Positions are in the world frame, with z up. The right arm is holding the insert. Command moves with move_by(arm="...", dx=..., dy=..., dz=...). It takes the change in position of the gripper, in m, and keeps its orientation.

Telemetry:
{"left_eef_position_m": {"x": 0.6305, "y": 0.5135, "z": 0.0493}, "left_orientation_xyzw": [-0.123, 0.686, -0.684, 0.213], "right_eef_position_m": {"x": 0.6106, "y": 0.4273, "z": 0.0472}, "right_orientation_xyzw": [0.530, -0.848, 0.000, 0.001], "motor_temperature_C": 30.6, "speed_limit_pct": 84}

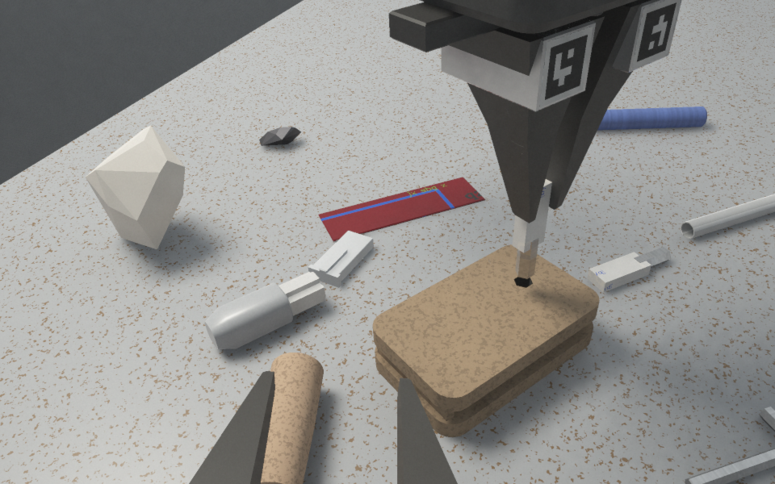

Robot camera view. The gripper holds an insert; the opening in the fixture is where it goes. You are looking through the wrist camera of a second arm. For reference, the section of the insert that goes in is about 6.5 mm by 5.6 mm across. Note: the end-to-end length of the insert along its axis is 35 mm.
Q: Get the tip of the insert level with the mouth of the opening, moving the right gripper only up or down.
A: move_by(arm="right", dx=0.0000, dy=0.0000, dz=-0.0076)
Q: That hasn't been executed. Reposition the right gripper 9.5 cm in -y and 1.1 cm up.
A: move_by(arm="right", dx=0.0000, dy=-0.0950, dz=0.0110)
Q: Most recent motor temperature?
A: 30.6 C
